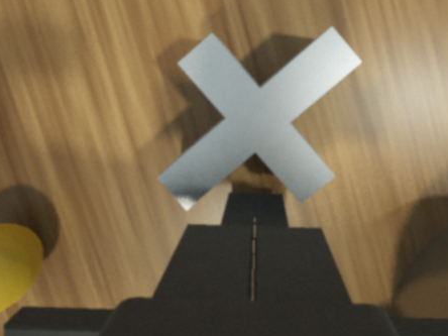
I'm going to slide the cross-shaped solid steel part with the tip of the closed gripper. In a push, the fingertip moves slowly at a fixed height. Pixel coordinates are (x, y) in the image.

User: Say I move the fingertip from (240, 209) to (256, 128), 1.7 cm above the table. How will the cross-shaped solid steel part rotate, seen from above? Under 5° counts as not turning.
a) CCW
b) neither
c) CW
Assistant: b
